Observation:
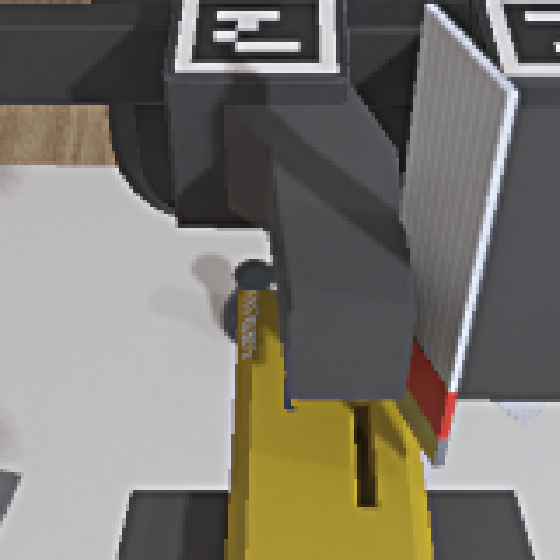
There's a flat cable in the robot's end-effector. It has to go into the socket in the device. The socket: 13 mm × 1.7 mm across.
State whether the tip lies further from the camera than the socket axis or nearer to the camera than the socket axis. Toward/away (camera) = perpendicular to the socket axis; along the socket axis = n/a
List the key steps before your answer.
Tip at [409, 420], socket at [363, 451]
Gap along the axis ≈ 2.2 mm
Pushed straight in, it lands at [407, 435]
Its miss has a component of 21.3 px further from the camera
Scale that way ≈ 7.84 px/mm
Offset = 21.3 / 7.84 = 2.7 mm
Answer: Further
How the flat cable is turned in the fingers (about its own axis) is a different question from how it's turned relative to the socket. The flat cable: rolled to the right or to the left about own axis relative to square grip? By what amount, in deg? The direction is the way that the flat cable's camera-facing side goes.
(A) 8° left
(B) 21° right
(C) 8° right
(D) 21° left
B
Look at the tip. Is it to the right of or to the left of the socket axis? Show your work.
Tip at [409, 420], socket at [363, 451]
Gap along the axis ≈ 2.2 mm
Pushed straight in, it lands at [407, 435]
Its miss has a component of 41.3 px to the right
Scale that way ≈ 10.47 px/mm
Offset = 41.3 / 10.47 = 3.9 mm
Answer: Right
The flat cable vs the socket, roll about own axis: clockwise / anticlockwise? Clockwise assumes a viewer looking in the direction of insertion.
Anticlockwise
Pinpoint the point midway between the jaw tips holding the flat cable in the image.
[436, 357]
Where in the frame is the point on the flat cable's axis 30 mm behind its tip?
[454, 139]
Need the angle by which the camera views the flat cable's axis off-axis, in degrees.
43°
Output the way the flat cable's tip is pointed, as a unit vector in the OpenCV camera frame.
[0.00, 0.63, 0.78]
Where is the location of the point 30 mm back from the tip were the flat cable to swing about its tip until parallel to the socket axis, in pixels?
[454, 139]
